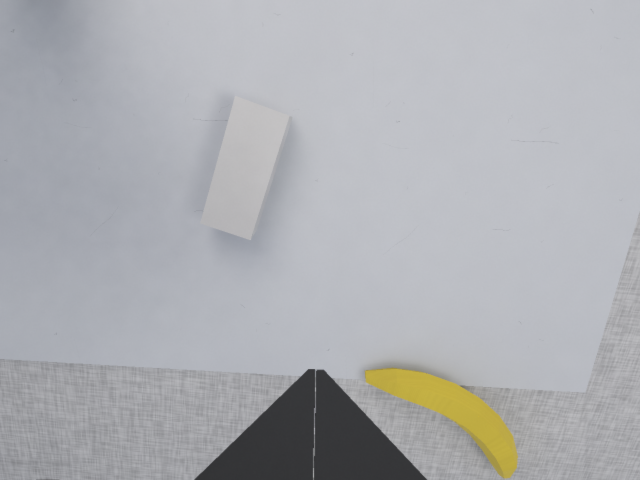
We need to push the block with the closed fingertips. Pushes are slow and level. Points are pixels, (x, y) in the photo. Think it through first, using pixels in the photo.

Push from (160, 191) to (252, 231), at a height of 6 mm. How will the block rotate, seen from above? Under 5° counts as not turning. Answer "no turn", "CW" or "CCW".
Center of mass: (246, 169)
Looking along the push, its line passes 39 mm right of the center of mass.
Pushing on the right turns it counterclockwise.
Answer: CCW
